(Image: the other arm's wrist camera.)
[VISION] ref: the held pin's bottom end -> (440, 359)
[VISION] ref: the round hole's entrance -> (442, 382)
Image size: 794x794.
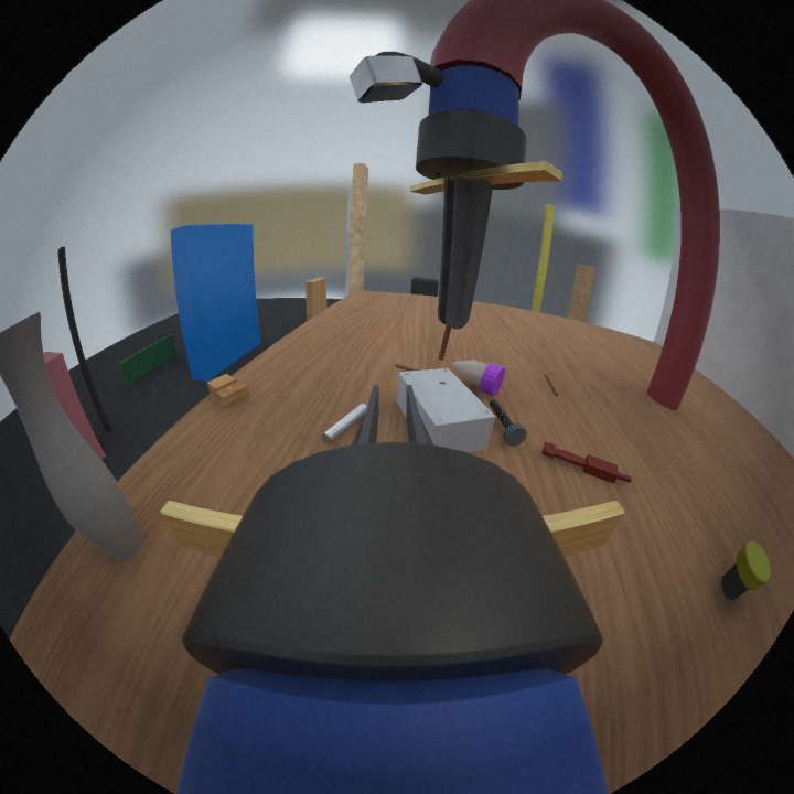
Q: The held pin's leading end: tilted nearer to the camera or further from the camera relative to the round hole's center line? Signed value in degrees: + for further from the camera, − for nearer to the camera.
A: 9
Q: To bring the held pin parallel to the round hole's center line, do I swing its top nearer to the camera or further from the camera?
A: further
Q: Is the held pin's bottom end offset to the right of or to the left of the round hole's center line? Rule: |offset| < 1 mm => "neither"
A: left
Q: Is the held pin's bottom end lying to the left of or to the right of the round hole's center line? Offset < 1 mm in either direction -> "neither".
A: left
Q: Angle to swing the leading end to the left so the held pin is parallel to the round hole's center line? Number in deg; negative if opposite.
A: -5
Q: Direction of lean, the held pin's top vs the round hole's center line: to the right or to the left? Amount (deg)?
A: right, 5°
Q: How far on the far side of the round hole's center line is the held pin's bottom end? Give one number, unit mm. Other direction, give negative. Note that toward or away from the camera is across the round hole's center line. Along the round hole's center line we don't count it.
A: -10
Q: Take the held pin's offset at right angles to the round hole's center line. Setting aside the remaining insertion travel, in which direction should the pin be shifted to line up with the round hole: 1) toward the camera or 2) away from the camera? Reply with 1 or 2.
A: 2
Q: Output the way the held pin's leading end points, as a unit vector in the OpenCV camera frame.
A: [-0.11, 0.77, 0.63]
